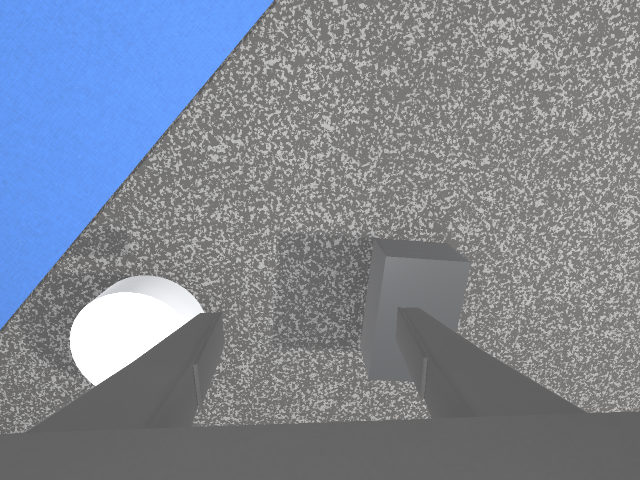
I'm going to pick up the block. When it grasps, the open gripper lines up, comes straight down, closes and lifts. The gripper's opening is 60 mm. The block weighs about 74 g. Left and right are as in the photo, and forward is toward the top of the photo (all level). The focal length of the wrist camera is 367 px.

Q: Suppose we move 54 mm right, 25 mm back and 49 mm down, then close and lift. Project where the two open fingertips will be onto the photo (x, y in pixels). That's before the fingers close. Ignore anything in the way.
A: [357, 321] and [476, 318]

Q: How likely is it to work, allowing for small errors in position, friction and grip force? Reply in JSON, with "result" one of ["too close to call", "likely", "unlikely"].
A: {"result": "likely"}
